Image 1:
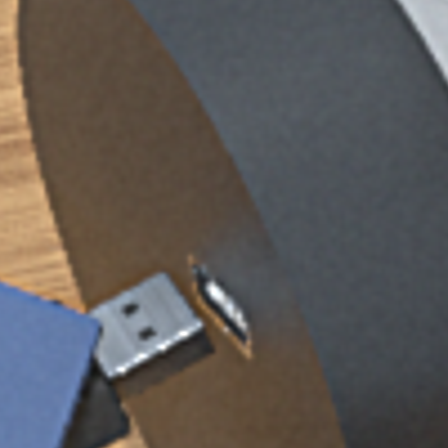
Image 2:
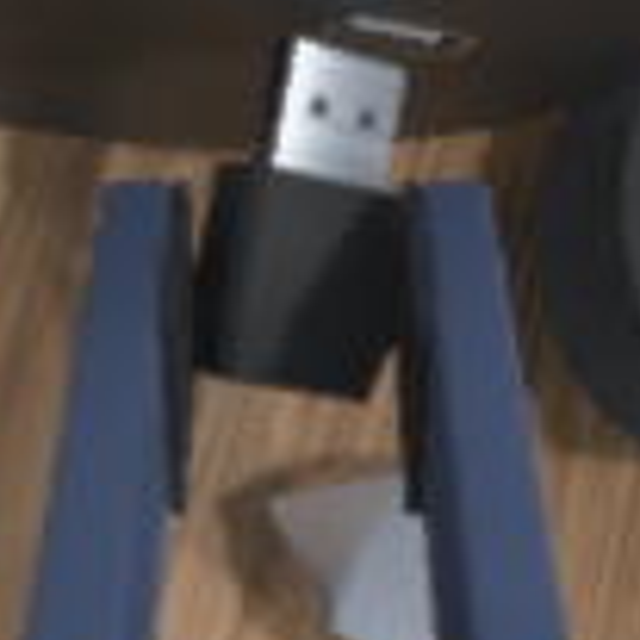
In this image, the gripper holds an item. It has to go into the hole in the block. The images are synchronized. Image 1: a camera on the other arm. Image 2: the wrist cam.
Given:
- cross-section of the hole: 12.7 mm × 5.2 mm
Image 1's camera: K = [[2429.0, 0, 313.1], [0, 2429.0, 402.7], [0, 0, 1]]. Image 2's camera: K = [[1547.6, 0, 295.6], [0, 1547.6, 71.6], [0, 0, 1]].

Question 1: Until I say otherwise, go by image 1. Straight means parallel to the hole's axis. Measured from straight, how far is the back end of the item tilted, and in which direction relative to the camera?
10°, away from the camera
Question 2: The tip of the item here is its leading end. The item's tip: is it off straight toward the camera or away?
Toward, by 10°.
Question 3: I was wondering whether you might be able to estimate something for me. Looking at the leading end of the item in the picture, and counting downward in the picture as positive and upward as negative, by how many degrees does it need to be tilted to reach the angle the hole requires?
+6°
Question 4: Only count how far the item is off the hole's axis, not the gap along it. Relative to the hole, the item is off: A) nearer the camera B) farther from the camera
B
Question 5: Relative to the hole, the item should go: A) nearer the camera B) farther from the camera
A
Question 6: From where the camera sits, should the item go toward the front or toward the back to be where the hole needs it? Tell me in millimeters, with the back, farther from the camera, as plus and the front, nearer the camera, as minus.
-5 mm
